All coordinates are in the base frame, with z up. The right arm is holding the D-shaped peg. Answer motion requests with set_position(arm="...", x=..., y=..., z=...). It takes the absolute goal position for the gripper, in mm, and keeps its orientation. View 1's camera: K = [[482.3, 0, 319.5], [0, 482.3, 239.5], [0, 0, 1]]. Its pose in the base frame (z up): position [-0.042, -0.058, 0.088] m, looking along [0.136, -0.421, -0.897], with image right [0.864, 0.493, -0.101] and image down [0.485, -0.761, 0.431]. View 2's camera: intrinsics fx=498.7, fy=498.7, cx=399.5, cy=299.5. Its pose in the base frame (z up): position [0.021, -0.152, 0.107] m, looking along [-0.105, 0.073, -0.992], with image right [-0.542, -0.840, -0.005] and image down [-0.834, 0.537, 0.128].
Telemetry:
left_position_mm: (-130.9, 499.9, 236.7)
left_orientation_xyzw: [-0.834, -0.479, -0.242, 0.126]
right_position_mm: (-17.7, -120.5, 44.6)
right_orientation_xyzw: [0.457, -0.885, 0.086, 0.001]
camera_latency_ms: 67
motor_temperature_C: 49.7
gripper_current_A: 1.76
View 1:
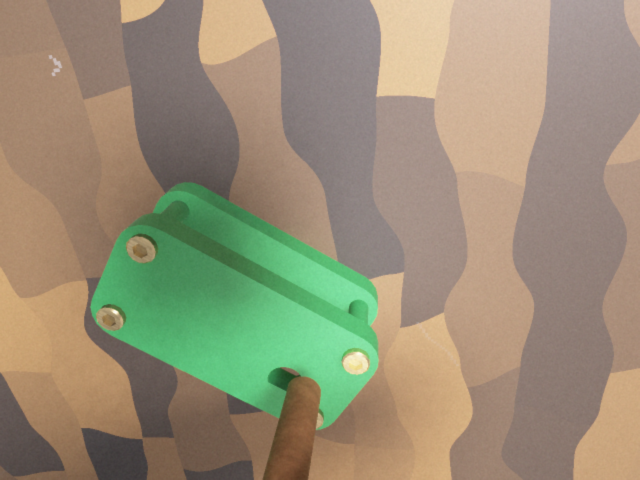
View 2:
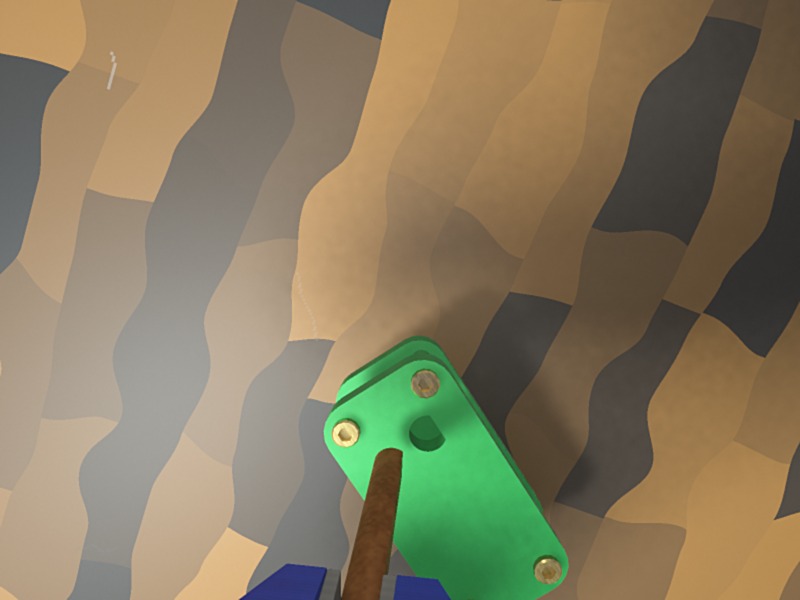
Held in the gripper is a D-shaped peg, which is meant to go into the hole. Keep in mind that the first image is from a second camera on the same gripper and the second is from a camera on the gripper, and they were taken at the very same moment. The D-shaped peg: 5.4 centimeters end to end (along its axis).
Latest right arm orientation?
[0.457, -0.885, 0.086, 0.001]

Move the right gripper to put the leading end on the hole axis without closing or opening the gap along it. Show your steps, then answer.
Now at (-17.7, -120.5, 44.6)
Move by (-2.0, -7.7, 0.0)
x: -17.7 - 2.0 = -19.7
y: -120.5 - 7.7 = -128.2
z: 44.6 + 0.0 = 44.6
Final answer: set_position(arm="right", x=-19.7, y=-128.2, z=44.6)
